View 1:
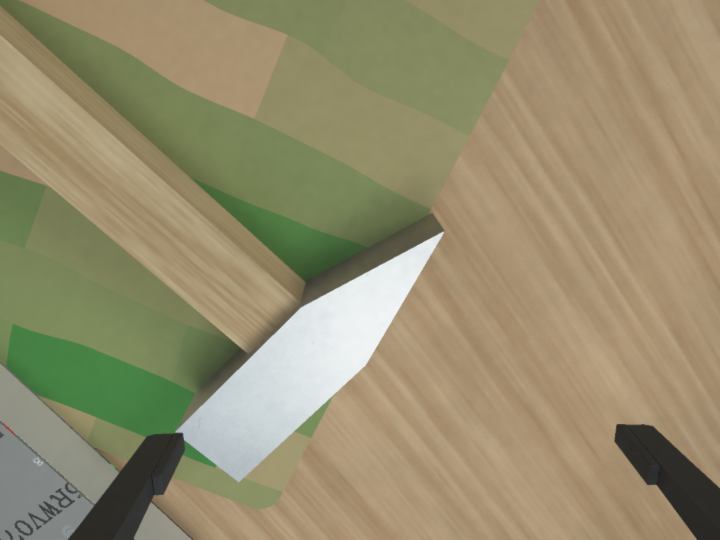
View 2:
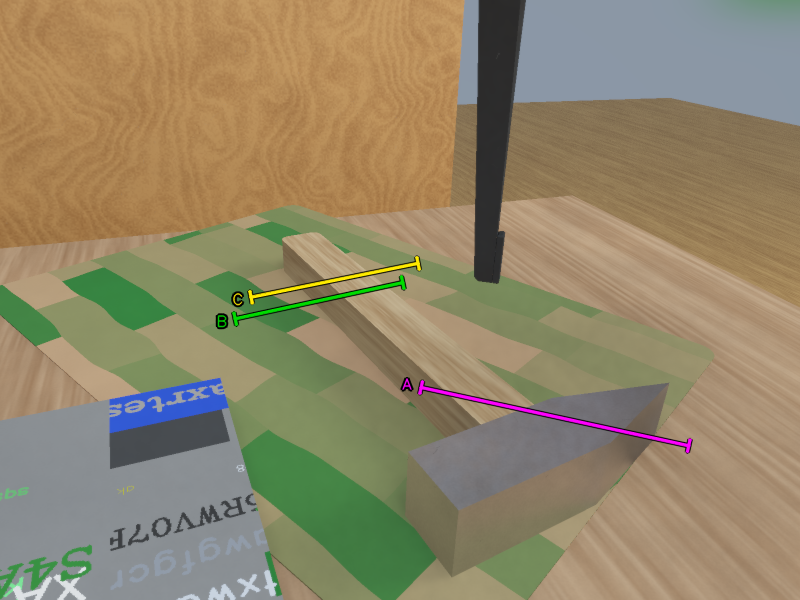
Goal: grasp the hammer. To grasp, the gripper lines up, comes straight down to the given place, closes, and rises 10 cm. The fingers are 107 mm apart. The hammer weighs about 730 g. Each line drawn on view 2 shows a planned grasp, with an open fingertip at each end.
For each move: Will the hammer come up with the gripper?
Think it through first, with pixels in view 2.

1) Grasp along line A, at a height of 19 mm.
Open fingertips: (421, 387) and (688, 445)
Way in: clear.
The fingers overlap it by 11 mm from their tips.
They meet a corner or a slope.
That's too steep for friction to hold.
Answer: No.
